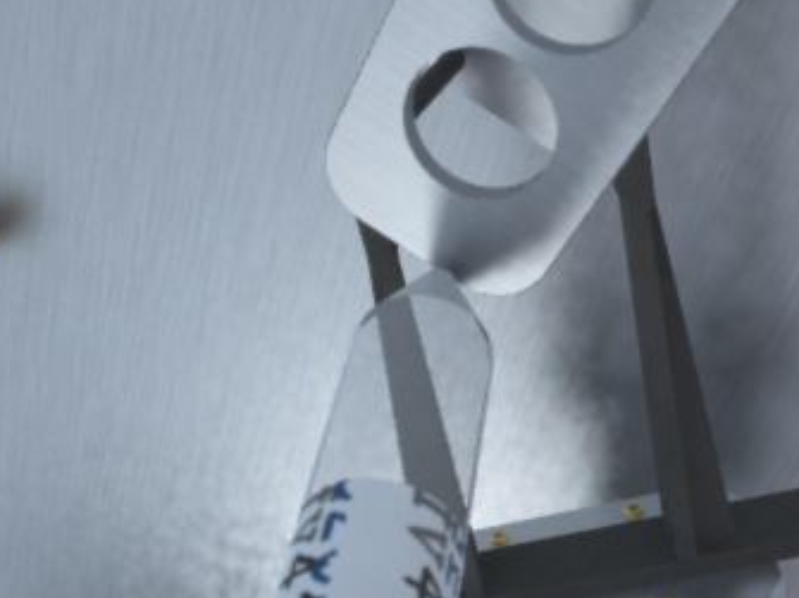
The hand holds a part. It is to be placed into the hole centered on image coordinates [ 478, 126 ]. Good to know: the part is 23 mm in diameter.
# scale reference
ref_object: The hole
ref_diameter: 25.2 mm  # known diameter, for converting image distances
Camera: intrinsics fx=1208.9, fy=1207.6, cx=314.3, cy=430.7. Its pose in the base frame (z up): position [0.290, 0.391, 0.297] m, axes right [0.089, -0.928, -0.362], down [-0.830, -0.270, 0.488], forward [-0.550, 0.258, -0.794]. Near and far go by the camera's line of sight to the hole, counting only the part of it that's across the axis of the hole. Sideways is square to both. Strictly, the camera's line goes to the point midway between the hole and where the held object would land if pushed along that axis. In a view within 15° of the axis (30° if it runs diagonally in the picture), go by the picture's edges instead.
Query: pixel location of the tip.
(438, 282)
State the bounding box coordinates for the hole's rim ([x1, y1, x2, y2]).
[403, 47, 556, 199]
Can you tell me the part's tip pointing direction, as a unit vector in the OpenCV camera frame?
[0.20, -0.65, 0.73]
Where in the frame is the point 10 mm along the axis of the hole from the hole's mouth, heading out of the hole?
(456, 152)
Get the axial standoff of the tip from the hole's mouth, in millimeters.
1 mm
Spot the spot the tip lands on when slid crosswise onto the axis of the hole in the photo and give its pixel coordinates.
(476, 128)
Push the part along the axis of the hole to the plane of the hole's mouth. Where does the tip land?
(440, 280)
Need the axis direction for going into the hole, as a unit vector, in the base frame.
[0.13, -0.05, -0.99]
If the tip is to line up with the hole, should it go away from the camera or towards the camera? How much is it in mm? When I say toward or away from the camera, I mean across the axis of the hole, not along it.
towards, 28 mm
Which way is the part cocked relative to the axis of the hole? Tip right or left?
left
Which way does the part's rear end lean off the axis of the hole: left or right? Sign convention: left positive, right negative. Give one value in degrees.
-12
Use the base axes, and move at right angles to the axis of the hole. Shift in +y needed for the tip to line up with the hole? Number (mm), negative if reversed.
-3
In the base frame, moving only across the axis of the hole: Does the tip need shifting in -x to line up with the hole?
no
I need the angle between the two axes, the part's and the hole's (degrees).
13°
